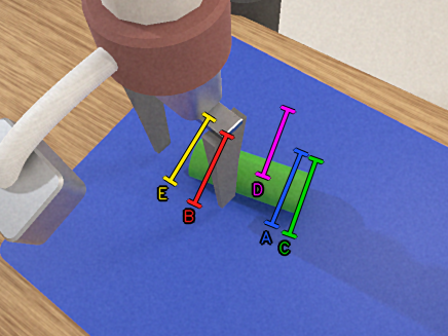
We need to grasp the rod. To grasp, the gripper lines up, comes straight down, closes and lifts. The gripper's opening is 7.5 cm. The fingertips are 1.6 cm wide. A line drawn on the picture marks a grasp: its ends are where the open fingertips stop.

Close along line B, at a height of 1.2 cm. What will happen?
It's held firmly, and lifts cleanly.
